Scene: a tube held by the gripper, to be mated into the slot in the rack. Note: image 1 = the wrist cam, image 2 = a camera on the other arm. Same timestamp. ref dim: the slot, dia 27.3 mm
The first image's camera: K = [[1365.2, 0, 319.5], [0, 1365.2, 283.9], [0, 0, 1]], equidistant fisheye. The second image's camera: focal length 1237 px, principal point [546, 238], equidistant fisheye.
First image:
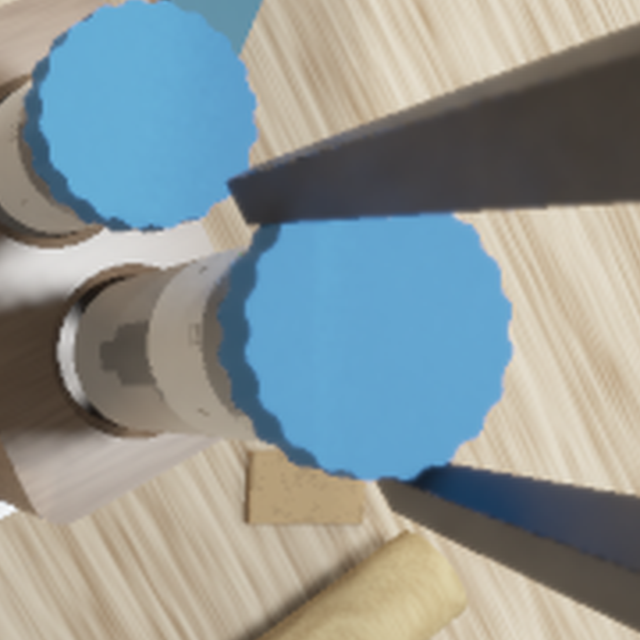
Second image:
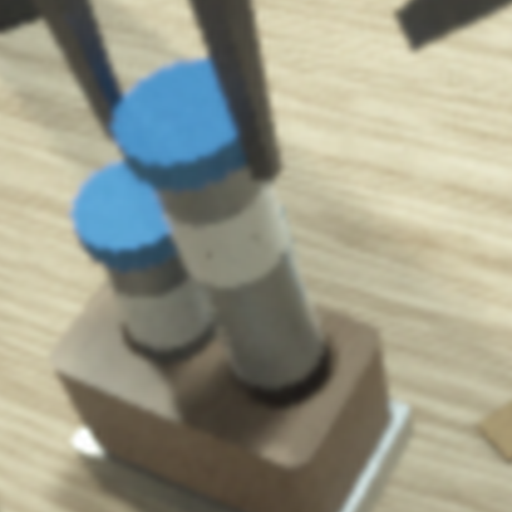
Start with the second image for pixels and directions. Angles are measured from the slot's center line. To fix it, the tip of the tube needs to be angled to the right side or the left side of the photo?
It needs to be angled to the left side.
